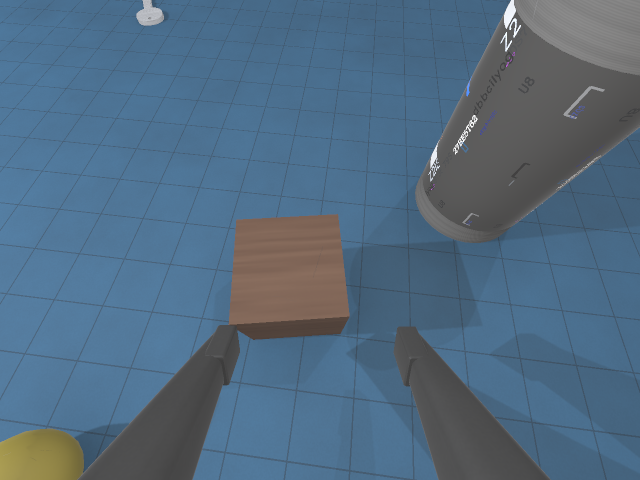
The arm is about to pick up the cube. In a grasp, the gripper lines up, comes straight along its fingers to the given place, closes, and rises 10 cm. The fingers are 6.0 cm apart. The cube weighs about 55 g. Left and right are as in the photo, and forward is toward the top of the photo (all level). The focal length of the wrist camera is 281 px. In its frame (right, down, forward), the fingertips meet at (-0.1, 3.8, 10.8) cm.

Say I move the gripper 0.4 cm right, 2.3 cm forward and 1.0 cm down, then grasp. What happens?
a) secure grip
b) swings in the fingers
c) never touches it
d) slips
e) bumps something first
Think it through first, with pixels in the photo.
Open fingertips: (260, 288) and (392, 288)
Their height above the table: 2.9 cm
Way in: a finger hits the cube at (230, 323).
Answer: e

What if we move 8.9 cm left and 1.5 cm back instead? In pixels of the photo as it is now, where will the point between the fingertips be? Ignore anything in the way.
(67, 384)

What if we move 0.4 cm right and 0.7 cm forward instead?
(327, 321)

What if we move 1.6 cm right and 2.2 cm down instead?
(352, 345)

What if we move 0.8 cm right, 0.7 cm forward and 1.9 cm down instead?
(335, 329)

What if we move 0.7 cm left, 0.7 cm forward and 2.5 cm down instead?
(302, 329)
